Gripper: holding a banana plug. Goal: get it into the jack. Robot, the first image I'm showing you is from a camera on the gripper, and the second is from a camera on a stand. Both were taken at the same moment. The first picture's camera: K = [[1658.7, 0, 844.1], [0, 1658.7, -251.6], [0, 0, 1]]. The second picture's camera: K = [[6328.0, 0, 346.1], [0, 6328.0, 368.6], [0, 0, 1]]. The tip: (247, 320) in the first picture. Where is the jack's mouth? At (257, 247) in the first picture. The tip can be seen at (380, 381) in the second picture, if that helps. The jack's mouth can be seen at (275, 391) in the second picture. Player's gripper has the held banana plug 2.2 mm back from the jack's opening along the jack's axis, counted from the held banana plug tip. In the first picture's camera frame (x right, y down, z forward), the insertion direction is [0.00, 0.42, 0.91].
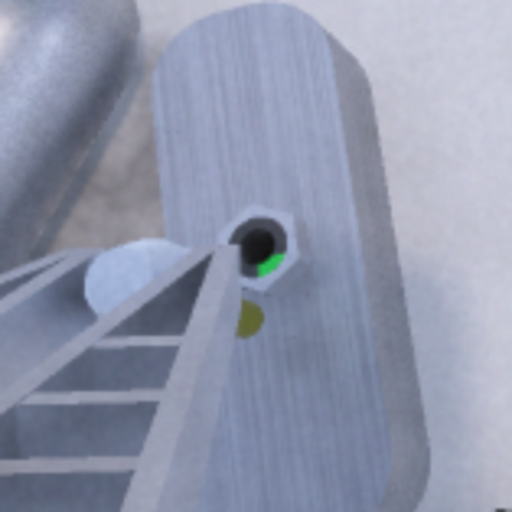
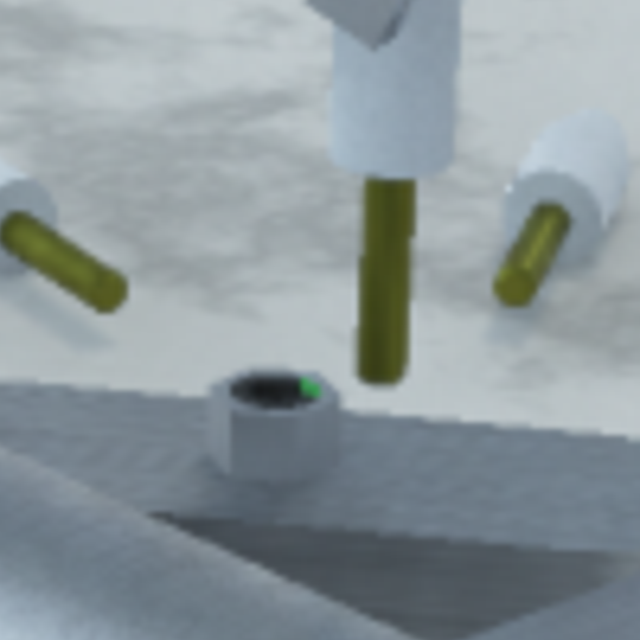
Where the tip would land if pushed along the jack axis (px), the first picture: (253, 322)
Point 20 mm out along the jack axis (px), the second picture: (281, 145)
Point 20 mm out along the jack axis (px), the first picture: (197, 220)
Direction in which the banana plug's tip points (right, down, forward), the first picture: [-0.02, 0.41, 0.91]
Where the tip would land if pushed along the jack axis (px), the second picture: (379, 408)
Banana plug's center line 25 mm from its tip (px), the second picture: (395, 68)
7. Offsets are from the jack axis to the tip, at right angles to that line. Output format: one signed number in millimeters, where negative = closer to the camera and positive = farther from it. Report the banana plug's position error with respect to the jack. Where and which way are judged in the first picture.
-3.5
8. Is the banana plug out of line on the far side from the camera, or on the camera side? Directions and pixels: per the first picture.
On the camera side, 3.5 mm.
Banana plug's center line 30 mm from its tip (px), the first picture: (154, 291)
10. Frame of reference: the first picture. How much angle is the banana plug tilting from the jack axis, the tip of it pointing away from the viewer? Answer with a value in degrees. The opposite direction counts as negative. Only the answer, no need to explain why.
1
